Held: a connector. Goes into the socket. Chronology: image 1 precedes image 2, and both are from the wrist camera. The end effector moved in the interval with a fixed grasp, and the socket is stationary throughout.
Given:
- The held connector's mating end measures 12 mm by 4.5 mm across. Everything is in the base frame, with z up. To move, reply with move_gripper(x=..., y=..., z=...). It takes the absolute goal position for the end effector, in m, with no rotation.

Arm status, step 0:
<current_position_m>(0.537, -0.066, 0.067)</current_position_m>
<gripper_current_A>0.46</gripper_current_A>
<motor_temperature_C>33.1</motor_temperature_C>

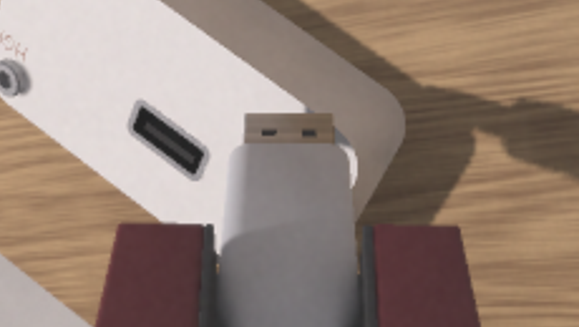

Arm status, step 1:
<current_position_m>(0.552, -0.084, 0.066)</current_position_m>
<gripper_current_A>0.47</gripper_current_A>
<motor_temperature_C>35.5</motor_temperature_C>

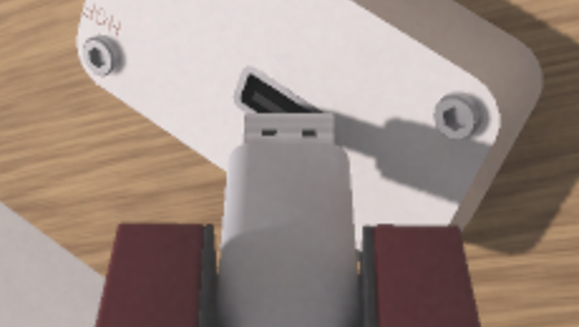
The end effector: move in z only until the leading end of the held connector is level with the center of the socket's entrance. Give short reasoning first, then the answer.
Now at (0.552, -0.084, 0.066)
Move by (0.000, 0.000, -0.003)
x: 0.552 + 0.000 = 0.552
y: -0.084 + 0.000 = -0.084
z: 0.066 - 0.003 = 0.063
So: move_gripper(x=0.552, y=-0.084, z=0.063)
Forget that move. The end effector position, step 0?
(0.537, -0.066, 0.067)
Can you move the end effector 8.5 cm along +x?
move_gripper(x=0.637, y=-0.084, z=0.066)
